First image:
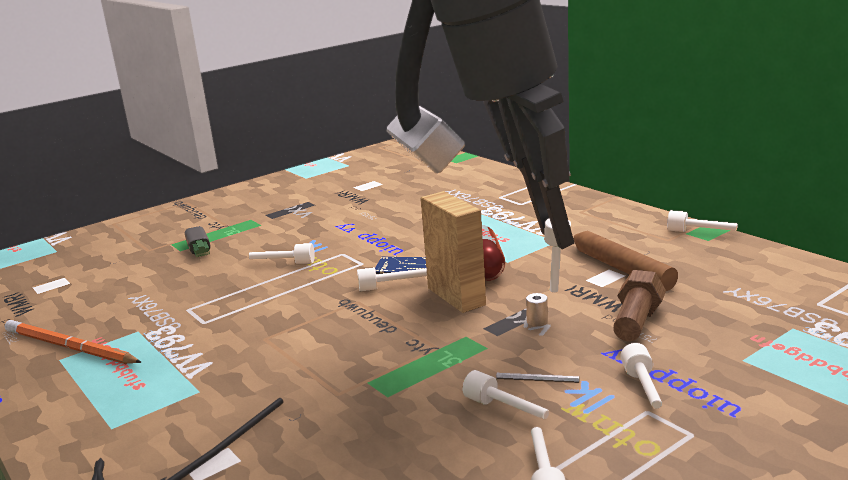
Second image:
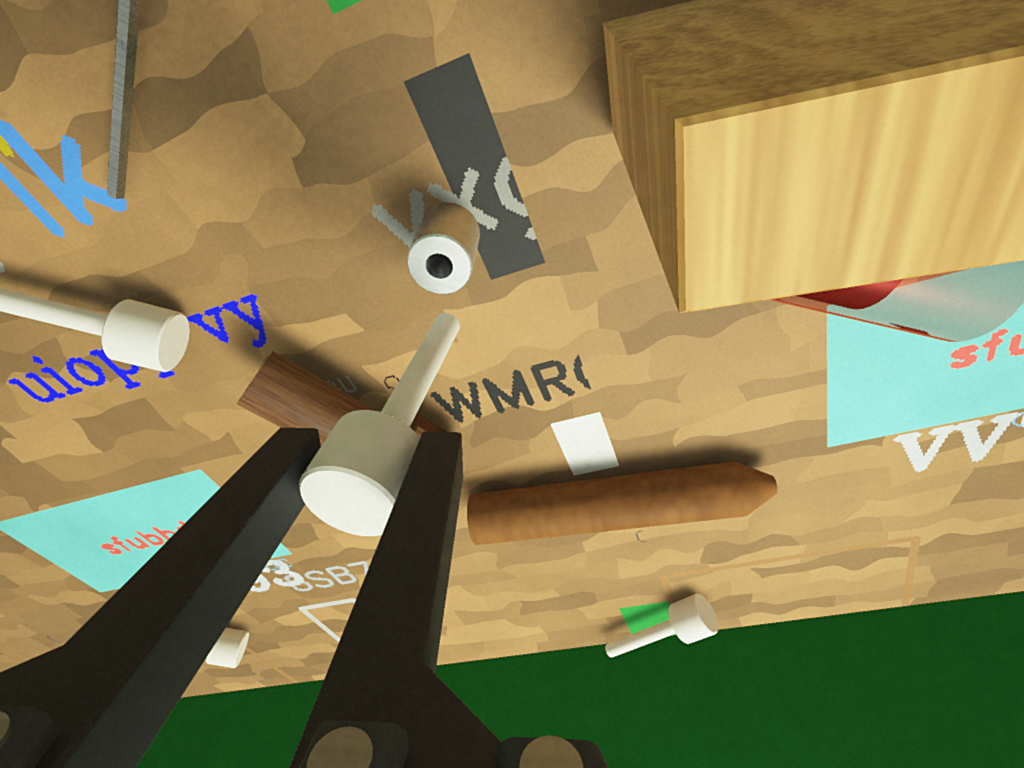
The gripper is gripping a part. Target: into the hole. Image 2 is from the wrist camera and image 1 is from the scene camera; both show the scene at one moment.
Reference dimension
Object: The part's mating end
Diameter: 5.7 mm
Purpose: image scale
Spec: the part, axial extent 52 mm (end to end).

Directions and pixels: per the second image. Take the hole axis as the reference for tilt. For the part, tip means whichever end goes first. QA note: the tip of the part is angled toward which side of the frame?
Right

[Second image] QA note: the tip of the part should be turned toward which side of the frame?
Left

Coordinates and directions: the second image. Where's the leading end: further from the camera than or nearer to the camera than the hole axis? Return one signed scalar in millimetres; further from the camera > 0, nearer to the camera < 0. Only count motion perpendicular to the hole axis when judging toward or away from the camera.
12.0

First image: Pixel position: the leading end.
x=553, y=290

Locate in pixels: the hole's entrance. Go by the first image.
x=536, y=297

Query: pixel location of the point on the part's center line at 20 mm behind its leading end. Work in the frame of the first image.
x=555, y=265

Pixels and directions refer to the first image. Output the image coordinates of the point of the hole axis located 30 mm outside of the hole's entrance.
x=535, y=256

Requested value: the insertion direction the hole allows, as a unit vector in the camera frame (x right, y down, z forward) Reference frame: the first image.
[0.08, 0.92, 0.39]

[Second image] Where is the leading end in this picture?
x=447, y=322

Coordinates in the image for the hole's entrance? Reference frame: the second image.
x=439, y=266

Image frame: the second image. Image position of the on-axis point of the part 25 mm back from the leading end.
x=409, y=392

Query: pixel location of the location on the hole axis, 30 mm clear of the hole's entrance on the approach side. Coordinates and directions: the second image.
x=413, y=347

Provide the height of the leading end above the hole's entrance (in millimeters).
2.0

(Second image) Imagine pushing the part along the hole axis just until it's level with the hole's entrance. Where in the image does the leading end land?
x=449, y=318

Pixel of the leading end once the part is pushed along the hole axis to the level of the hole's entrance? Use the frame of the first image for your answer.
x=554, y=293
